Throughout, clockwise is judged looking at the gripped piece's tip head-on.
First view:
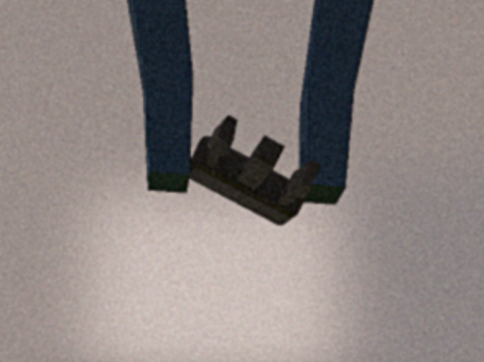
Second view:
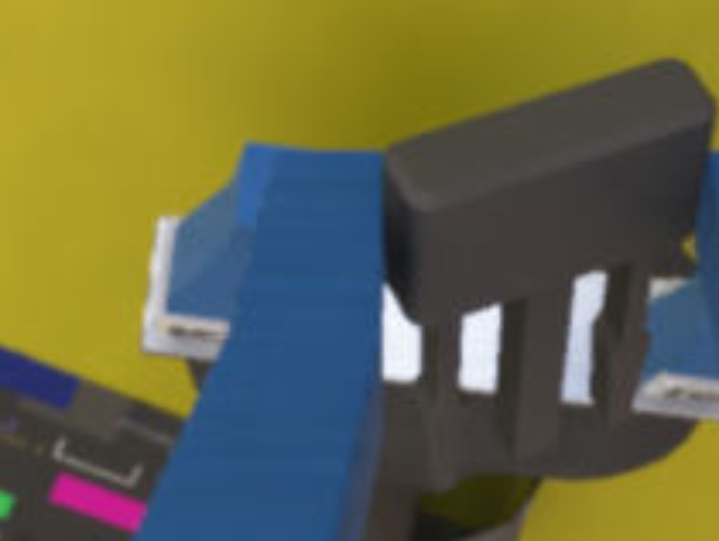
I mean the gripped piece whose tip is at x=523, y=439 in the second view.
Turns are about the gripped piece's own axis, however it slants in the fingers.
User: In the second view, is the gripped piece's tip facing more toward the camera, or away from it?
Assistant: Away
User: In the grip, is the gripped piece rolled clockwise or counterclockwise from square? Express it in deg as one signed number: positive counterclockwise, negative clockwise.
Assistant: -23
